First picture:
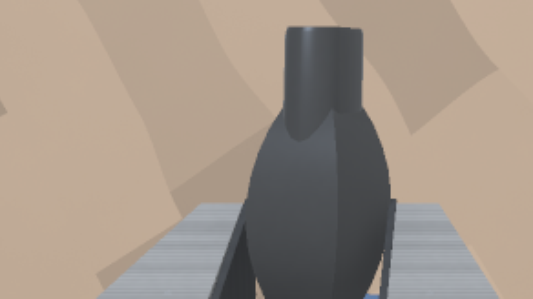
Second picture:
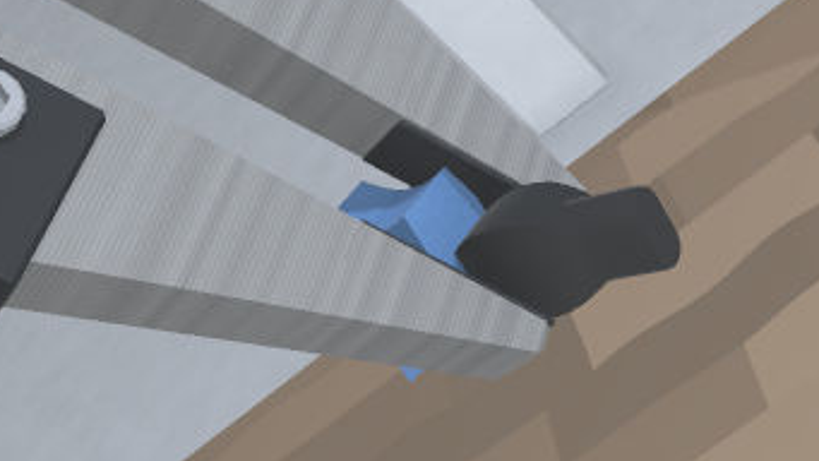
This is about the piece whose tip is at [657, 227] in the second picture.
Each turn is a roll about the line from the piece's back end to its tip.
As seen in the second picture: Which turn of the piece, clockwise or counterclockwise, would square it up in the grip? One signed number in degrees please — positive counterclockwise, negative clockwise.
18
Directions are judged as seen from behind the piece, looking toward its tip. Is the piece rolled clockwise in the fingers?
No
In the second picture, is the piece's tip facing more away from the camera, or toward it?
Toward
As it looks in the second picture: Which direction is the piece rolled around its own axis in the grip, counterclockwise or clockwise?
Clockwise
